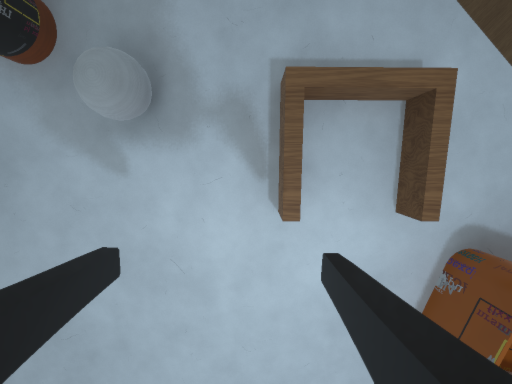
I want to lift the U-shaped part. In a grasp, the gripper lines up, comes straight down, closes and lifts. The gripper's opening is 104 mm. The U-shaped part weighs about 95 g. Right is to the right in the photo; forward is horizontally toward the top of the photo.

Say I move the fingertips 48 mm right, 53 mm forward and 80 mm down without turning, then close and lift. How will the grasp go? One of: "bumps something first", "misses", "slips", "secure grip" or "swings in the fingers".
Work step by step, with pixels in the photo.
Open fingertips: (229, 159) and (351, 162)
Their height above the table: 18 mm
Way in: clear.
The fingers overlap it by 15 mm from their tips.
Width at the pads: 14 mm
Once gripped, the pads press on it head-on.
Weight: about 95 g
Center of mass: (357, 130), 63 mm horizontally from the middle of where it's gripped
The pads can hold that.
Answer: secure grip

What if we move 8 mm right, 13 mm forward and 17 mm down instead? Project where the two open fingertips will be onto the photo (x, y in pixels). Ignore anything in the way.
(150, 227) and (327, 231)

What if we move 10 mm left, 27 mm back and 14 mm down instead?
(121, 293) and (295, 297)

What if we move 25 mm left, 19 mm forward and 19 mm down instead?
(95, 216) and (271, 220)

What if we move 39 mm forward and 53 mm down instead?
(160, 177) and (301, 181)

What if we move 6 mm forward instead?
(118, 250) and (322, 255)

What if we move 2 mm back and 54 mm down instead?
(164, 231) and (299, 235)

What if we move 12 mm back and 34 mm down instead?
(152, 255) and (305, 259)
